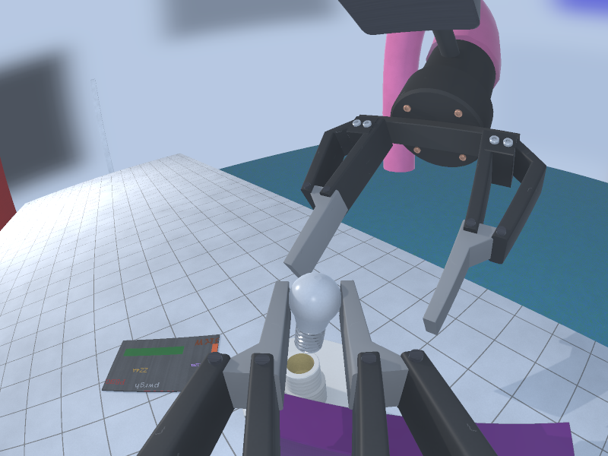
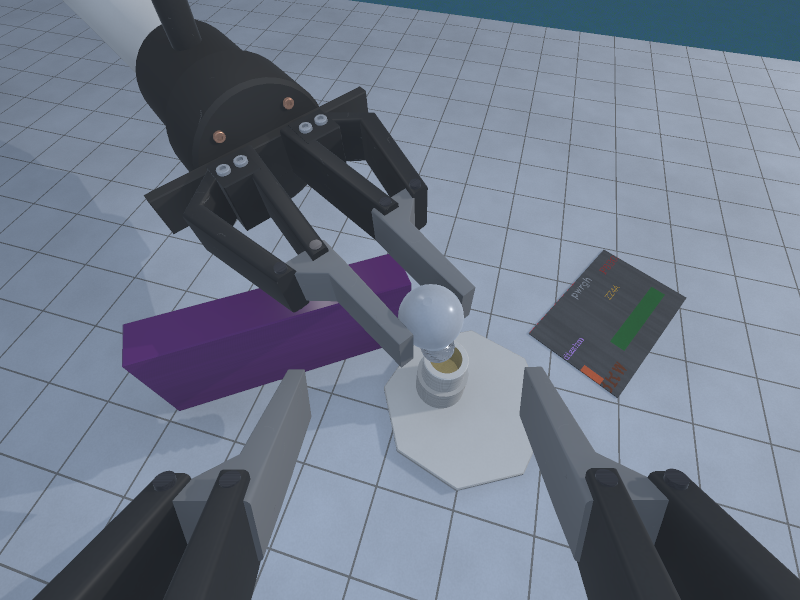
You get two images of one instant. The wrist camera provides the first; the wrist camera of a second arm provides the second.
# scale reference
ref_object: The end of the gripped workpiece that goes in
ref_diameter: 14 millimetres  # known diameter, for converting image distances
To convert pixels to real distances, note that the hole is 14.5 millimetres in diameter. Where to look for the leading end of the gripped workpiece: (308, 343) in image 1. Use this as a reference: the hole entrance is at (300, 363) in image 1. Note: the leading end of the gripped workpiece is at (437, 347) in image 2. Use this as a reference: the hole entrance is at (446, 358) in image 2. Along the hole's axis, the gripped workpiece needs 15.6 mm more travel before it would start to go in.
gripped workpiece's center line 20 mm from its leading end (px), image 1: (312, 313)
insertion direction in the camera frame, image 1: [0.10, 0.90, 0.42]
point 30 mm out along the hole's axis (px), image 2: (454, 323)
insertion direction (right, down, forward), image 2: [-0.01, 0.56, 0.83]
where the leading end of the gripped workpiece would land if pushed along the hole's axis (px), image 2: (434, 364)
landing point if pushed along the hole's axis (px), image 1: (311, 364)
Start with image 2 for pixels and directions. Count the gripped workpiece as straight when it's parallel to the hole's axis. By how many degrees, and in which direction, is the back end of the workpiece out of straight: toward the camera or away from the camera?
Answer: 8°, toward the camera
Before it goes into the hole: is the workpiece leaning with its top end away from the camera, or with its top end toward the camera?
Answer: toward
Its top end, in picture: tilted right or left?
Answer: left
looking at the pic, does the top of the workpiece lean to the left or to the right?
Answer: left
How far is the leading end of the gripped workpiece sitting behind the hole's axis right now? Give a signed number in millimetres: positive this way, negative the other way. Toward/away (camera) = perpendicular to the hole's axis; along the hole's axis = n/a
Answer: -4.0
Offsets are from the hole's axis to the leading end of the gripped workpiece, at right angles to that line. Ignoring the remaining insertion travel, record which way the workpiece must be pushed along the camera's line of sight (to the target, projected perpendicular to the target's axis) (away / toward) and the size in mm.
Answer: Away, 4.0 mm
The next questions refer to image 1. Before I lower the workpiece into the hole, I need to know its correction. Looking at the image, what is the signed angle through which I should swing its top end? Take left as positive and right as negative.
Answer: 11°
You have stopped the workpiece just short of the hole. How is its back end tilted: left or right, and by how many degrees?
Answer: Right, 11°
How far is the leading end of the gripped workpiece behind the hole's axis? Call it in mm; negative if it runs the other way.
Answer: -1.8
